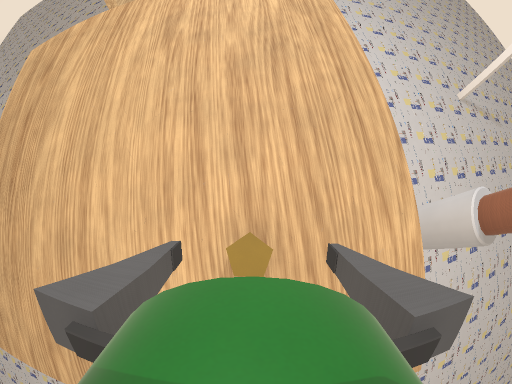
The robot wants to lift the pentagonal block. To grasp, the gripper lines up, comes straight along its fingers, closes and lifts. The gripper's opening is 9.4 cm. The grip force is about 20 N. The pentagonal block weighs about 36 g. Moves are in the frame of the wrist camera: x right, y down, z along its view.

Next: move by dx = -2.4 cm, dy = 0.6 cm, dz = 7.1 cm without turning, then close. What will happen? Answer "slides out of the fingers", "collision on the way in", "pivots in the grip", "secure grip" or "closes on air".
secure grip

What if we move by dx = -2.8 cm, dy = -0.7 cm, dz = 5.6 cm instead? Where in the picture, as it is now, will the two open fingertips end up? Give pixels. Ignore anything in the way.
(171, 225) and (276, 229)

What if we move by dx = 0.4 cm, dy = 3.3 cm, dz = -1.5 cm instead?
(185, 307) and (336, 308)
